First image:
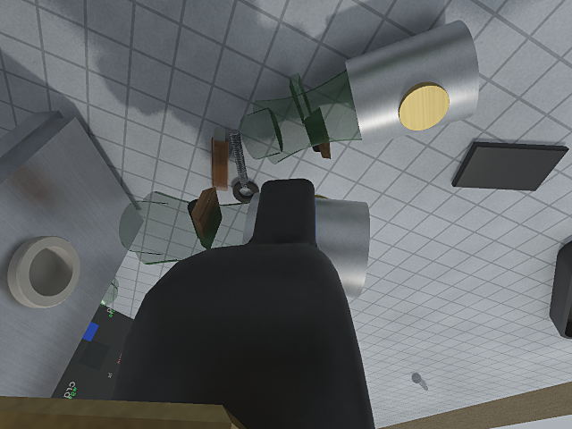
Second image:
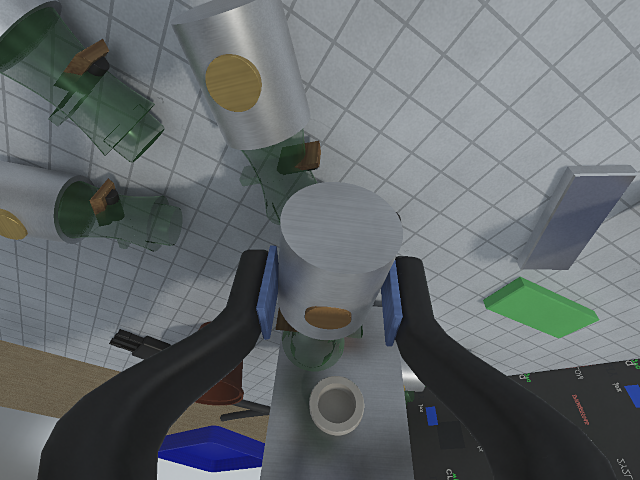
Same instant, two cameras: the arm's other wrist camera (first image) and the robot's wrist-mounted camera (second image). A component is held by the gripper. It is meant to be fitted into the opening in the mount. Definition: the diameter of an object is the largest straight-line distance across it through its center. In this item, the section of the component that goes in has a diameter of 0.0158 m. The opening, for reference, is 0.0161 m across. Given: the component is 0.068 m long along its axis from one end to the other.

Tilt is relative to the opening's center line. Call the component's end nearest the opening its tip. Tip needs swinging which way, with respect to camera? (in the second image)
Toward the camera.

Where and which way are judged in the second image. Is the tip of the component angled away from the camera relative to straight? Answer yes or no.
yes

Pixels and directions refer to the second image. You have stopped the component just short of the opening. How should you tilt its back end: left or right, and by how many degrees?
Left, 7°

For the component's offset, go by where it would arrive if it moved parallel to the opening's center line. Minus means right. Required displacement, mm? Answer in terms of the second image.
-10.7 mm

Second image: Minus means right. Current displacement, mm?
10.7 mm

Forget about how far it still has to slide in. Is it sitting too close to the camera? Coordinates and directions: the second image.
No
